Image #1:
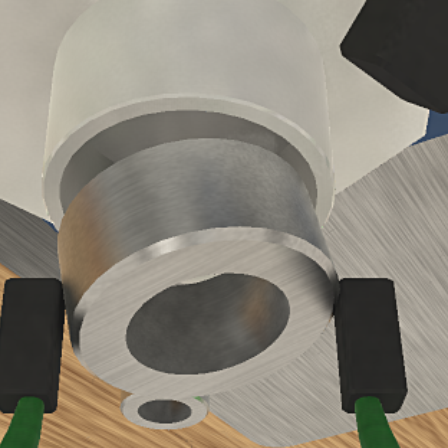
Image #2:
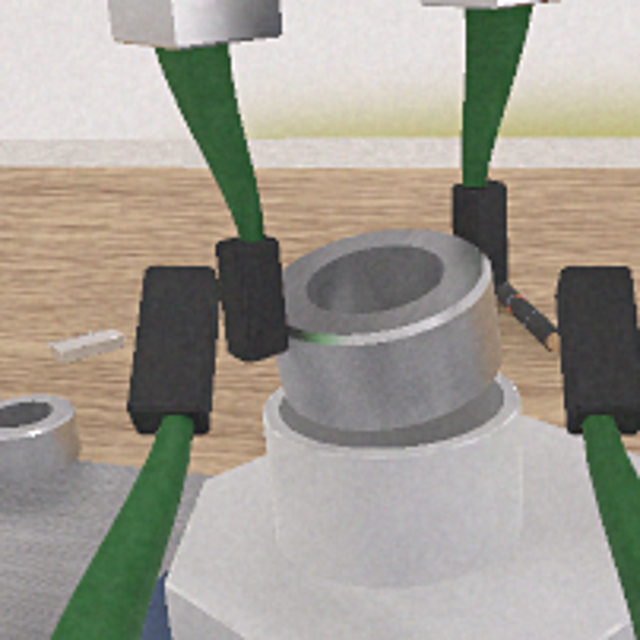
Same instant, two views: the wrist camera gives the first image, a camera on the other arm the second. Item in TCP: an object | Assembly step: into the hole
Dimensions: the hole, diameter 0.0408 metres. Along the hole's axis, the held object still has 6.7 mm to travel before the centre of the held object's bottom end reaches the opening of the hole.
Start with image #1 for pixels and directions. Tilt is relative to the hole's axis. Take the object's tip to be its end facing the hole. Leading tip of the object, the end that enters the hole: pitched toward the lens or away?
Away
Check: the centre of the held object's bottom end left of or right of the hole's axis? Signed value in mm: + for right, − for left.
-0.4
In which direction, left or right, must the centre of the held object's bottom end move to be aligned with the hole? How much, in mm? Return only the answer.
right, 0.4 mm
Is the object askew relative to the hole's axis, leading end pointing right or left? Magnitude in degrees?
left, 11.0°
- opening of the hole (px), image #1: (188,202)
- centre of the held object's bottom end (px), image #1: (186,236)
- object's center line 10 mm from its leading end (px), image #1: (198,286)
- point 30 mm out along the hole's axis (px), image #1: (187,369)
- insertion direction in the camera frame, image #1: [0.00, -0.86, 0.50]
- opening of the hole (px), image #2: (391,399)
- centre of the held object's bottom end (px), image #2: (391,365)
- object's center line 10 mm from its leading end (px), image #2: (382,316)
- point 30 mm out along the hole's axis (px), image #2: (381,239)
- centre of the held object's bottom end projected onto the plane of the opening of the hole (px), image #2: (393,399)
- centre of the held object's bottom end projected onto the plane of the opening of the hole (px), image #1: (186,201)
